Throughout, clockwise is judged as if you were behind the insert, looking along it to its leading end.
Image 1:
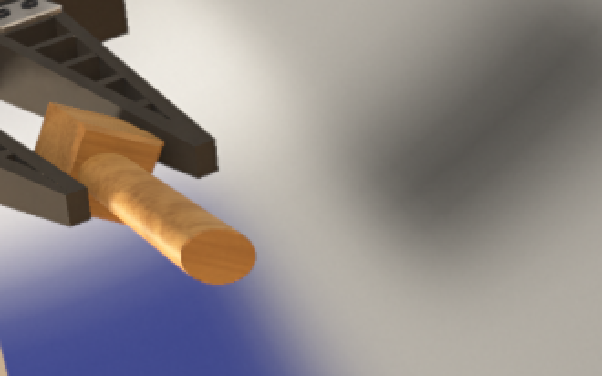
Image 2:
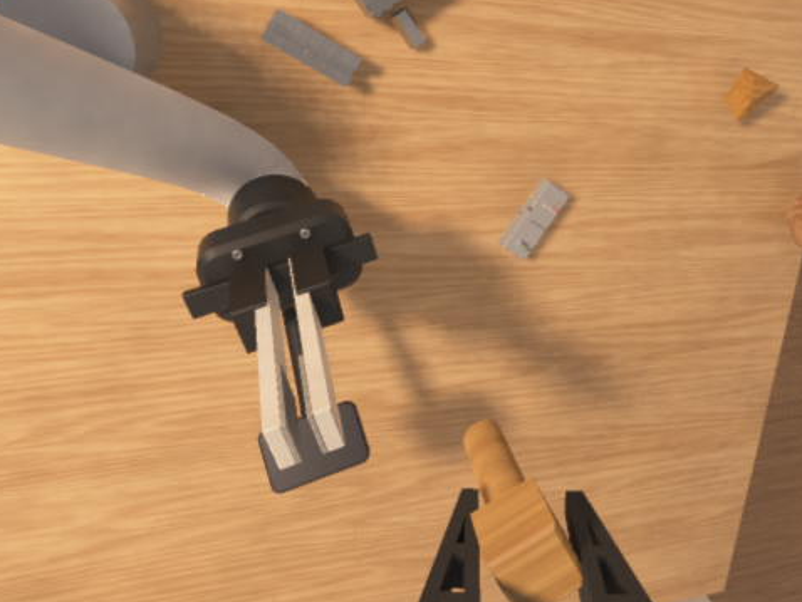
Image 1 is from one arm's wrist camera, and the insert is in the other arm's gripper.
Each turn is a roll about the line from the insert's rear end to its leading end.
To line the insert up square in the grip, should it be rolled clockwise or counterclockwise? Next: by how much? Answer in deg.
Clockwise, 30 deg

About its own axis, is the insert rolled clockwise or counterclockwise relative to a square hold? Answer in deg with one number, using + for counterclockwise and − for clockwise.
30
